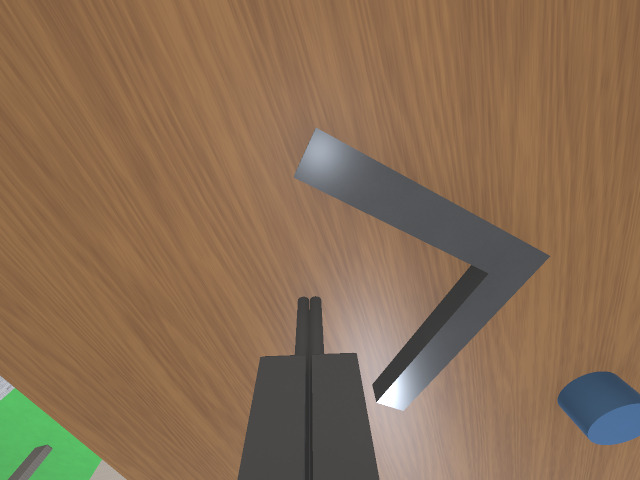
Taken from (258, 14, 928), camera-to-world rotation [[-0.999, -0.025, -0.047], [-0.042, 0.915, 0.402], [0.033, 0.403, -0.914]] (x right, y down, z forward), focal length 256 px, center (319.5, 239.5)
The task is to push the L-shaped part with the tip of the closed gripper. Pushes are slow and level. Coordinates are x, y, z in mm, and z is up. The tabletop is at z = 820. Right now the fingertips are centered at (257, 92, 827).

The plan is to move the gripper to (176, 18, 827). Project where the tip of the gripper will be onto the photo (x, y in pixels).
(524, 150)

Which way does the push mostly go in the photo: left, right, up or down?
right

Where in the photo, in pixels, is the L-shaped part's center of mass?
(431, 281)

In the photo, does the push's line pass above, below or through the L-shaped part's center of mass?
Above it

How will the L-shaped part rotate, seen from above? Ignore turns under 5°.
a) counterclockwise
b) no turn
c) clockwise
c
